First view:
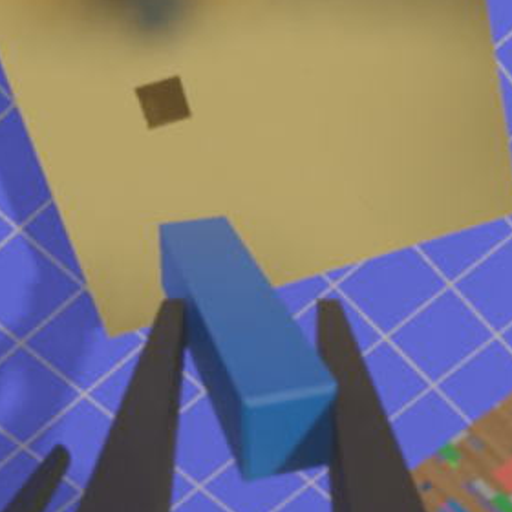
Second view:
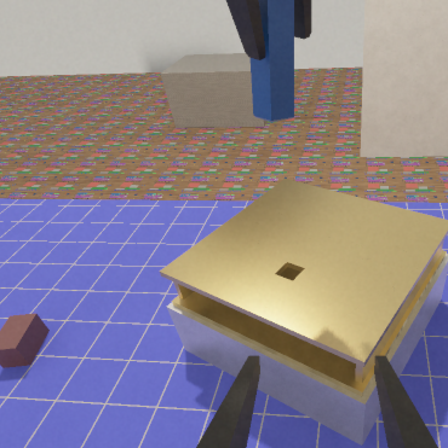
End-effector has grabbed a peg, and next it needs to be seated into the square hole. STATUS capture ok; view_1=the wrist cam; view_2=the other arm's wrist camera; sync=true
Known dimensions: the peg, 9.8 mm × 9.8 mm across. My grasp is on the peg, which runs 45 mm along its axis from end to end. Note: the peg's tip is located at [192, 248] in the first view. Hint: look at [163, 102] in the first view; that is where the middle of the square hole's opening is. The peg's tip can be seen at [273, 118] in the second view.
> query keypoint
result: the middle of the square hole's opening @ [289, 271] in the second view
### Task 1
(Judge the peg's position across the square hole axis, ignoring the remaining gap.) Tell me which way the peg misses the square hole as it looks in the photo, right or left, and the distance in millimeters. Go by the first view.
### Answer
Right, 0.8 millimeters
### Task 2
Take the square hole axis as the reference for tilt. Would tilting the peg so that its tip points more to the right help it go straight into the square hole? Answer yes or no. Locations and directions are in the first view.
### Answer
yes
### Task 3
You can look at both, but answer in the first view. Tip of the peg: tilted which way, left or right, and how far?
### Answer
8° to the left
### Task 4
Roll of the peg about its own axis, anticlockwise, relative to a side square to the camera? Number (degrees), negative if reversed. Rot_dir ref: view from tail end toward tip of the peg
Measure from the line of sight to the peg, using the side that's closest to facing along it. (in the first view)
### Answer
-23
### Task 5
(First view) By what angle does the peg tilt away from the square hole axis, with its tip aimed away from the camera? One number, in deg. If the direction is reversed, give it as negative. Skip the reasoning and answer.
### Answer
1
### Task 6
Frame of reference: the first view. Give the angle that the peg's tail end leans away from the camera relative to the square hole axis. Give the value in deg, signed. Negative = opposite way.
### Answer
-1
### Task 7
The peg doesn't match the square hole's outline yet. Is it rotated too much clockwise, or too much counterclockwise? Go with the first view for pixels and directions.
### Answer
It's rotated too much clockwise.
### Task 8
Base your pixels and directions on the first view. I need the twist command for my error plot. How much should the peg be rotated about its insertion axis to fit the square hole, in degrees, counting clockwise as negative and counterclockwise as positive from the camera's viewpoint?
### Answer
15°
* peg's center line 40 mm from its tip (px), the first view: [275, 406]
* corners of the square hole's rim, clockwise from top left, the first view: [133, 88], [179, 74], [192, 117], [147, 130]
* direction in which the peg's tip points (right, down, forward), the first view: [-0.28, -0.31, 0.91]
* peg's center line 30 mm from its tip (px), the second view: [270, 9]
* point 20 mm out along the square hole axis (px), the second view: [285, 234]
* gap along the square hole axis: 0.0676 m
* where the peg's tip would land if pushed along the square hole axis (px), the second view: [291, 270]
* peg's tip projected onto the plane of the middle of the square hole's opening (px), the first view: [167, 104]
